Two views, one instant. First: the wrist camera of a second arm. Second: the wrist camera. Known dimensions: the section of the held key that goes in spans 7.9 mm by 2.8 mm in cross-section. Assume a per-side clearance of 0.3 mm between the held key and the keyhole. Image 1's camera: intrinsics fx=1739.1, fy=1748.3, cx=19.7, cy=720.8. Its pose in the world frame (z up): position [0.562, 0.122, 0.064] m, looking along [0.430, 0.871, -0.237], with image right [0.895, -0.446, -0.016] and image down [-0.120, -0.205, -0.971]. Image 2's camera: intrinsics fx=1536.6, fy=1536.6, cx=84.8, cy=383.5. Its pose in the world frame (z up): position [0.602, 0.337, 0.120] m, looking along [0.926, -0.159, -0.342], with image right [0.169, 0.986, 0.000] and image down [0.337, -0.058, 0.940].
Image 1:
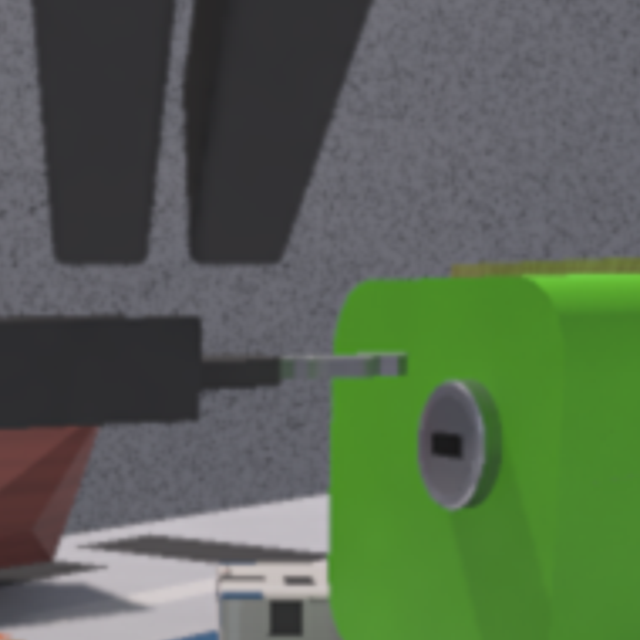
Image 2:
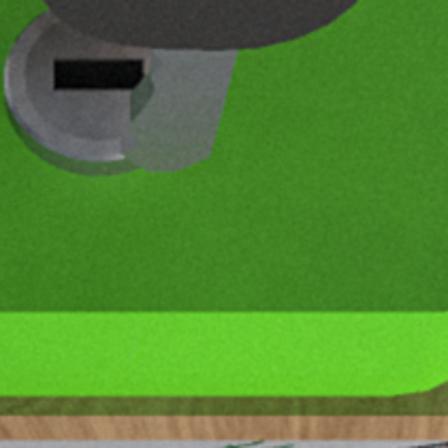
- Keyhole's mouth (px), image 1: [447, 445]
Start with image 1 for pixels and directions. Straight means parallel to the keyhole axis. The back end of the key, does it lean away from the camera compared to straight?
Yes
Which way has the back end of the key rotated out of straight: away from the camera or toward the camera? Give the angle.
Away from the camera, 2.9°
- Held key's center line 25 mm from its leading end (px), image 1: [238, 370]
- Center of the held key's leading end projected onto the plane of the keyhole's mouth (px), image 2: [159, 180]
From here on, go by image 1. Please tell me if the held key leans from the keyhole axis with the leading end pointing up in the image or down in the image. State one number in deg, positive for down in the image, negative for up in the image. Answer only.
-0.2
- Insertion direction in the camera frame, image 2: [0.00, 0.34, 0.94]
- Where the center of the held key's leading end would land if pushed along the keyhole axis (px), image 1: [430, 363]
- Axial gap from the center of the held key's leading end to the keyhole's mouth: 4.2 mm
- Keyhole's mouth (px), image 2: [98, 74]
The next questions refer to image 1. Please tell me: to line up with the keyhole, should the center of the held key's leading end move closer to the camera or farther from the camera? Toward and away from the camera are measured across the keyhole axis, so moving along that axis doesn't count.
Closer
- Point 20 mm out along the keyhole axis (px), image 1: [318, 451]
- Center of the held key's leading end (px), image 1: [404, 364]
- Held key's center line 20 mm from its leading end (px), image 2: [186, 31]
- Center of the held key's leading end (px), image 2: [161, 158]
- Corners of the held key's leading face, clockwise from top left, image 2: [147, 144], [174, 144], [174, 172], [148, 171]
